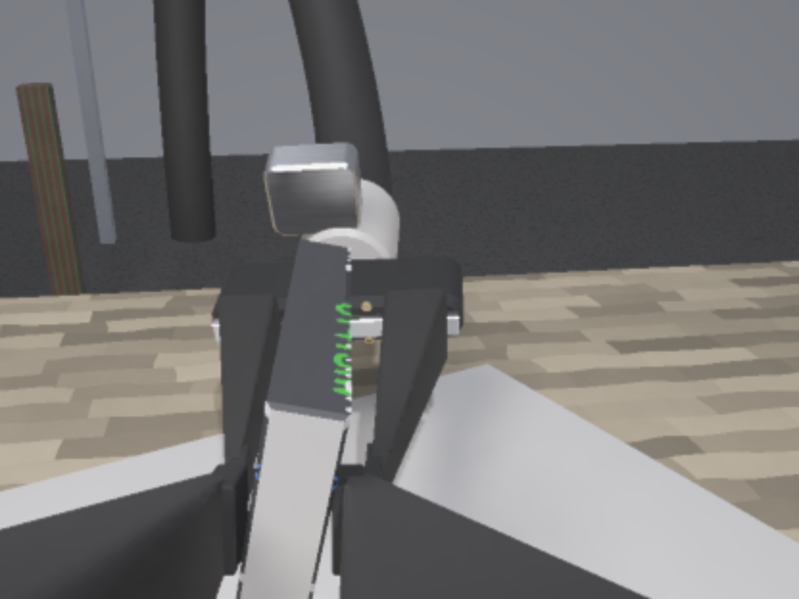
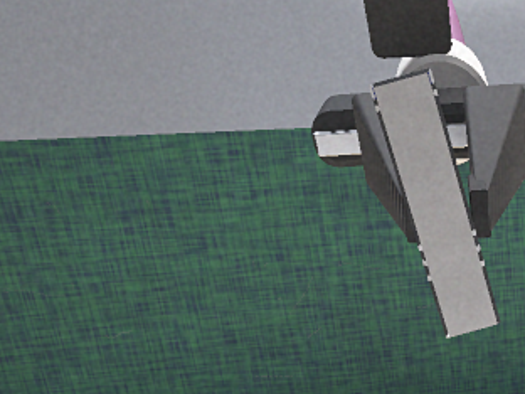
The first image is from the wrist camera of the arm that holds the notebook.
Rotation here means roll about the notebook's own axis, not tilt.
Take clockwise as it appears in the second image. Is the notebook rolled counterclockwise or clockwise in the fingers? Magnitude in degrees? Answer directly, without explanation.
counterclockwise, 10.6°

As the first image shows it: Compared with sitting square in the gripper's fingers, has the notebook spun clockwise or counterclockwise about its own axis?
clockwise

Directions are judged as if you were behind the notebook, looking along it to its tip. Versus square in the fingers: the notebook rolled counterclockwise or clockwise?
clockwise

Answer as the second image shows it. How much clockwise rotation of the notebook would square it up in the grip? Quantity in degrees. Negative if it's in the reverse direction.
10.6
